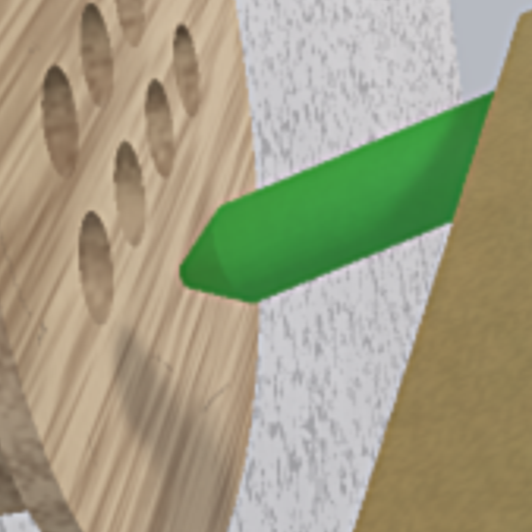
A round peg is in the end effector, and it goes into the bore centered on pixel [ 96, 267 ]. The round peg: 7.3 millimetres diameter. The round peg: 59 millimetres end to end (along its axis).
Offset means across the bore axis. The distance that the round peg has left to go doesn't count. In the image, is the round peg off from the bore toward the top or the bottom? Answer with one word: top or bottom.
bottom
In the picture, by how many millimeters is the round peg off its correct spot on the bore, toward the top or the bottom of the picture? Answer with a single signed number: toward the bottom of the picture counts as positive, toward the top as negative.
+1.6 mm
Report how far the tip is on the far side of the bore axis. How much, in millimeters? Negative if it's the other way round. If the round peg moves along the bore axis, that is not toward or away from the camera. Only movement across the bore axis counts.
-4.3
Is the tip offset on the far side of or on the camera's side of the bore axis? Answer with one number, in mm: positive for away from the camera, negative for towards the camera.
-4.3
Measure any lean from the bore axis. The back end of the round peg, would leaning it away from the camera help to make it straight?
Yes
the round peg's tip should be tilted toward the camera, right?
yes
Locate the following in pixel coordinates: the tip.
(185, 276)
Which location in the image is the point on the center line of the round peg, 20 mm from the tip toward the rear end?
(434, 172)
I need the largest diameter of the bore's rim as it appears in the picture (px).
115 px
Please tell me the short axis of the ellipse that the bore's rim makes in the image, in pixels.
34 px
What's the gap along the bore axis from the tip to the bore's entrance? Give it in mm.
7.7 mm
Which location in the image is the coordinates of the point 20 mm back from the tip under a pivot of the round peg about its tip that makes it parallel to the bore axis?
(460, 230)
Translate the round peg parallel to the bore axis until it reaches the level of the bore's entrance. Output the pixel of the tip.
(80, 293)
